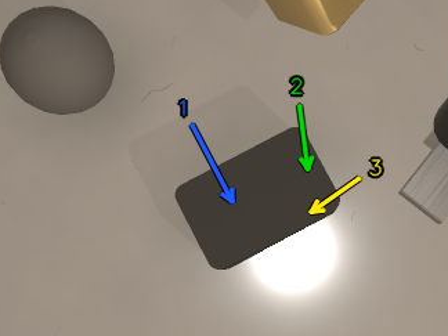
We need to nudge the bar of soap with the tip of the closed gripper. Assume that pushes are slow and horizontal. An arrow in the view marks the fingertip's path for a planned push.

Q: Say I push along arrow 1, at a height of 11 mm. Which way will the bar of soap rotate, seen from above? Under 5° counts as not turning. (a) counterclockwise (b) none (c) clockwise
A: a
